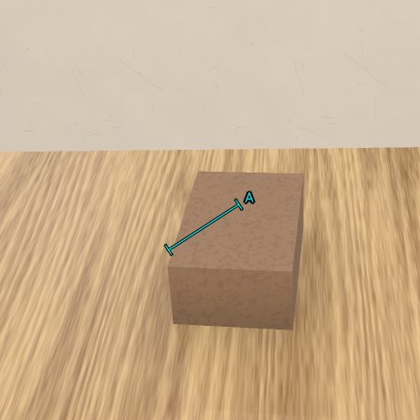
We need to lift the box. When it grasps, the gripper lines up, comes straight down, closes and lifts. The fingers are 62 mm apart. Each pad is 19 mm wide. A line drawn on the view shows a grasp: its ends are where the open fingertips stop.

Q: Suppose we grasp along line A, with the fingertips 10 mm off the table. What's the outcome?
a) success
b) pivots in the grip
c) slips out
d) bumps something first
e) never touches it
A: c
